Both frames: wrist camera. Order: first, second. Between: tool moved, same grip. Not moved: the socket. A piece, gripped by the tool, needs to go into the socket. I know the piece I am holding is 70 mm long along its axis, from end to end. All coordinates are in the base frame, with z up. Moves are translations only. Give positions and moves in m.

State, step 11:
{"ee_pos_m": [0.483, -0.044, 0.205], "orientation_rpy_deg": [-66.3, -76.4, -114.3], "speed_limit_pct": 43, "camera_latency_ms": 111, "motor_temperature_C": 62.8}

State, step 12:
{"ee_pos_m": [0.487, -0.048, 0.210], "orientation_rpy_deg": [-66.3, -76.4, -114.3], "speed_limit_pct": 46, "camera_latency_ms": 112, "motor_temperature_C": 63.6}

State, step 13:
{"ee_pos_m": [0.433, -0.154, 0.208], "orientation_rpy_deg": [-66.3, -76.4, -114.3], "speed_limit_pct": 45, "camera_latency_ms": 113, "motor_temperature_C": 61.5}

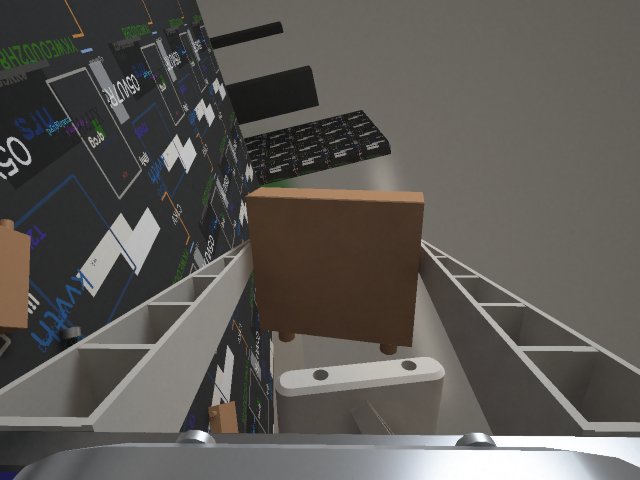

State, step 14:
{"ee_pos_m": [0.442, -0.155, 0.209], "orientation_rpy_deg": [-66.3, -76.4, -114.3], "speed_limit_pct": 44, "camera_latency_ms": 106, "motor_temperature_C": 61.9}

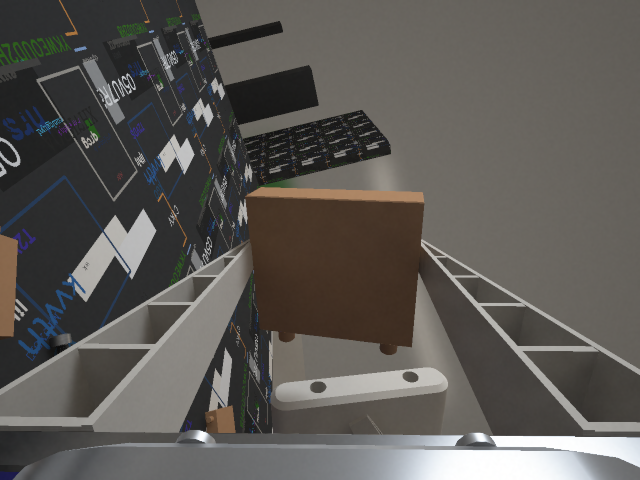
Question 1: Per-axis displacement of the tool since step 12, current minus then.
[-0.045, -0.107, -0.001]
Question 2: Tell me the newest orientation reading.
[-66.3, -76.4, -114.3]
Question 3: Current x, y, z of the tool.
[0.442, -0.155, 0.209]
